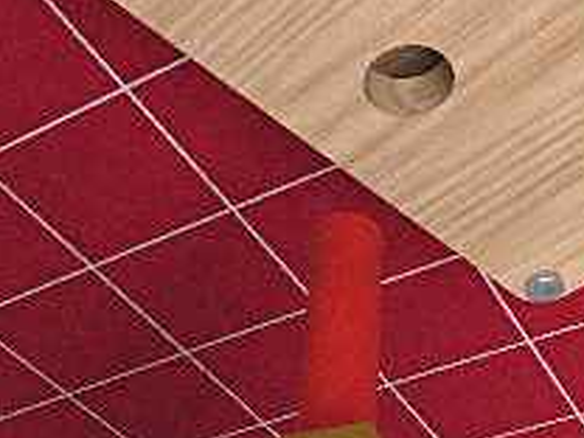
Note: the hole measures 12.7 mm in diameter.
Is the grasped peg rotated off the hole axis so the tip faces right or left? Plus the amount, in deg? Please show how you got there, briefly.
Tip at (348, 233)
30 mm back along its center line: (337, 403)
If it were straight, that would be at (352, 417)
The difference has a component of 13.3 px left
At about 8.12 px/mm, that's 13.3 / 8.12 = 1.6 mm
Its tail end leans asin(1.6 / 30) = 3° that way, so its tip points right
Answer: Right, 3°
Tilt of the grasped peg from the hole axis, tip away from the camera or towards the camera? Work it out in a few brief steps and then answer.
If it were straight, the grasped peg would be seen about 48° from end-on
It's seen about 43° from end-on
Its tail end leans 48 - 43 = 5° towards the camera, so its tip points away from the camera
Answer: Away
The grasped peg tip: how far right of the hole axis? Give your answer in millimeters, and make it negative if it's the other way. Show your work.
Tip at (348, 233), hole at (408, 82)
Gap along the axis ≈ 20.2 mm
Pushed straight in, it lands at (345, 128)
Its miss has a component of 65.2 px left
Scale that way ≈ 7.05 px/mm
Offset = 65.2 / 7.05 = 9.2 mm
Answer: -9.2
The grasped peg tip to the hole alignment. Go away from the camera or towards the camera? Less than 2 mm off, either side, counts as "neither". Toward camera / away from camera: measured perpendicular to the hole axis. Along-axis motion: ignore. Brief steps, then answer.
Tip at (348, 233), hole at (408, 82)
Gap along the axis ≈ 20.2 mm
Pushed straight in, it lands at (345, 128)
Its miss has a component of 41.2 px away from the camera
Scale that way ≈ 5.38 px/mm
Offset = 41.2 / 5.38 = 7.7 mm
Answer: Towards
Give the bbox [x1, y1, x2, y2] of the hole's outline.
[363, 45, 454, 116]
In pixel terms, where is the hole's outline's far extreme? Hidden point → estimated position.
(409, 116)
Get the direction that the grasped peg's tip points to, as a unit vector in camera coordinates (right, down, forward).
[0.08, -0.81, 0.58]
